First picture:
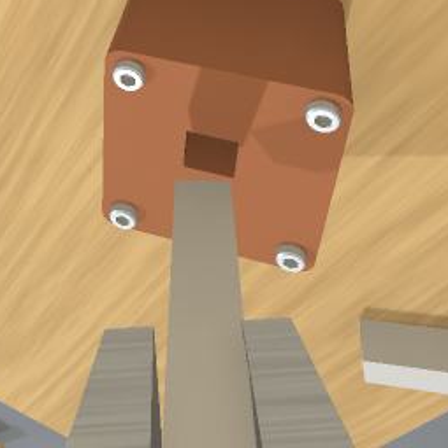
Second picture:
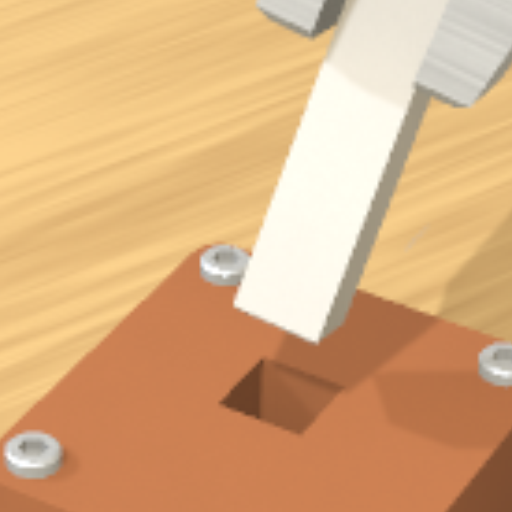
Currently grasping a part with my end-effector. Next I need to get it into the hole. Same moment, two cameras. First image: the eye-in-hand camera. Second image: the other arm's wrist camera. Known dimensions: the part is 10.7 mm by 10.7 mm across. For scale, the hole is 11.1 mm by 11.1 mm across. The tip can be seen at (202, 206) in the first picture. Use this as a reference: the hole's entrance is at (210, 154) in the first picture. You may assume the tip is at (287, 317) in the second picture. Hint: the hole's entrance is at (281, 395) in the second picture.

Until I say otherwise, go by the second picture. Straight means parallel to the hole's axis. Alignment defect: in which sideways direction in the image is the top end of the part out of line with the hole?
Right
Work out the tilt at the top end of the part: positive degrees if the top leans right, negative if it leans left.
+16°
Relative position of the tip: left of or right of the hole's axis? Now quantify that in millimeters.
0 mm
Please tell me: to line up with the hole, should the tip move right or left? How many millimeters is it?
0 mm
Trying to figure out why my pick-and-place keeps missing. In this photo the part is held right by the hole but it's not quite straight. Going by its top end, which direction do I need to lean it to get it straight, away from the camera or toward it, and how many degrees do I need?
Toward the camera, 18°
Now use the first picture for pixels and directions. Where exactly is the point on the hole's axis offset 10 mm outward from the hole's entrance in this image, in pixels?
(203, 200)
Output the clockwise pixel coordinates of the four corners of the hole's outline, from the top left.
(186, 131), (239, 142), (233, 178), (183, 166)
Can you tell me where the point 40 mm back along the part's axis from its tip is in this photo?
(207, 416)
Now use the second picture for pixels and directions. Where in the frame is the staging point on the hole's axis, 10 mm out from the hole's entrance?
(286, 326)
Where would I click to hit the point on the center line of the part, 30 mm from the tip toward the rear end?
(379, 75)
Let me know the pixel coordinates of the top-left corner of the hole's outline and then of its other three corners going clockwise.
(263, 356), (344, 386), (300, 435), (217, 404)
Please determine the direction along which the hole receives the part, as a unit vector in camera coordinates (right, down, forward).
[-0.02, 0.77, 0.64]
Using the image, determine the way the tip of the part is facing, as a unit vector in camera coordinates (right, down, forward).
[-0.32, 0.87, 0.38]
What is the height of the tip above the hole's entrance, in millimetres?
11 mm
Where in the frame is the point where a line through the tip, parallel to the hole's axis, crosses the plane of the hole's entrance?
(282, 394)
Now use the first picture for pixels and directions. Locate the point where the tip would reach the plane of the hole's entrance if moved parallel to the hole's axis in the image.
(210, 154)
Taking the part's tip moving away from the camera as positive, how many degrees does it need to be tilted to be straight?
-23°
